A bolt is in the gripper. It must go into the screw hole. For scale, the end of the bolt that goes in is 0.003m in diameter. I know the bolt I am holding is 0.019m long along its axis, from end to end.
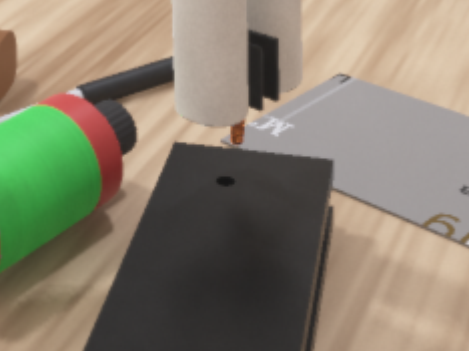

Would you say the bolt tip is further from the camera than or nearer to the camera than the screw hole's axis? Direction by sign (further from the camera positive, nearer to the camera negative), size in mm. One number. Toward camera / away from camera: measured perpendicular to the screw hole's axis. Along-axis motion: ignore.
2.8
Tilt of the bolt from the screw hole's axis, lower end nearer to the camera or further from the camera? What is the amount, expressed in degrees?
Unclear from this view: probably between 5° nearer and 33° further. A closer look or another angle would help.
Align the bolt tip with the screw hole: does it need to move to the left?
Yes
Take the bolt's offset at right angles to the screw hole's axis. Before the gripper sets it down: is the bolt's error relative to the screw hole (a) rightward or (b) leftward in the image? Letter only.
a
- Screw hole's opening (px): (225, 181)
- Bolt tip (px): (236, 140)
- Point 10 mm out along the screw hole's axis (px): (224, 139)
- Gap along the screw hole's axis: 8.2 mm
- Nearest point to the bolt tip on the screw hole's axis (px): (224, 146)
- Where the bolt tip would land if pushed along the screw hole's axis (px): (237, 174)
